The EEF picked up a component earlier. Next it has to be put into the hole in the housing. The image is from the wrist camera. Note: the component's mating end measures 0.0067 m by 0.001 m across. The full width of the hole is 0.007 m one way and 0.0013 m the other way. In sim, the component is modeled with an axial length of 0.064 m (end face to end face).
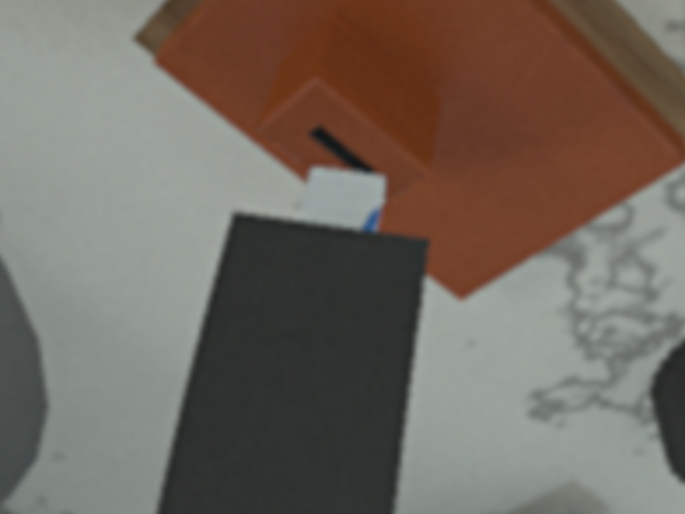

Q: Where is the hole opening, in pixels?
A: (342, 152)

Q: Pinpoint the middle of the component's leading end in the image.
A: (348, 175)

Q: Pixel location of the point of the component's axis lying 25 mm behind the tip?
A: (296, 431)

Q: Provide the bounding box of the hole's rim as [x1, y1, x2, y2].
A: [310, 127, 373, 177]

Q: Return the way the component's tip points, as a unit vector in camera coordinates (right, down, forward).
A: [0.03, -0.80, 0.60]

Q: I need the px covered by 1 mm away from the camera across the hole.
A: 8.1

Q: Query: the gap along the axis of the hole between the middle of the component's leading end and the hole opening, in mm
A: 5.7 mm

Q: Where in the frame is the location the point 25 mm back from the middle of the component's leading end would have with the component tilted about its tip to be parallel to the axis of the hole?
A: (298, 401)

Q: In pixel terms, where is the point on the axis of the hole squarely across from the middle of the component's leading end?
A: (332, 192)

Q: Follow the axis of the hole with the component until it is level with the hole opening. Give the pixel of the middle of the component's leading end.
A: (358, 135)

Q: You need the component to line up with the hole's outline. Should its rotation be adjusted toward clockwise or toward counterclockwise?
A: It should be adjusted toward clockwise.

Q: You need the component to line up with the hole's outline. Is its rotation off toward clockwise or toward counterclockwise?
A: It's off toward counterclockwise.

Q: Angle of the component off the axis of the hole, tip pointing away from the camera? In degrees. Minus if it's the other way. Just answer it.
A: -10

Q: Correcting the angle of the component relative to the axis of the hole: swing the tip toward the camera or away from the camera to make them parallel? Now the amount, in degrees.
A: Away, 10 degrees

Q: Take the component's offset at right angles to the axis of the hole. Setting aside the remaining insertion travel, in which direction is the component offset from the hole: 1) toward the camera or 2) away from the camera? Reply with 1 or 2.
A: 1

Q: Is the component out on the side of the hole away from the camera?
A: No
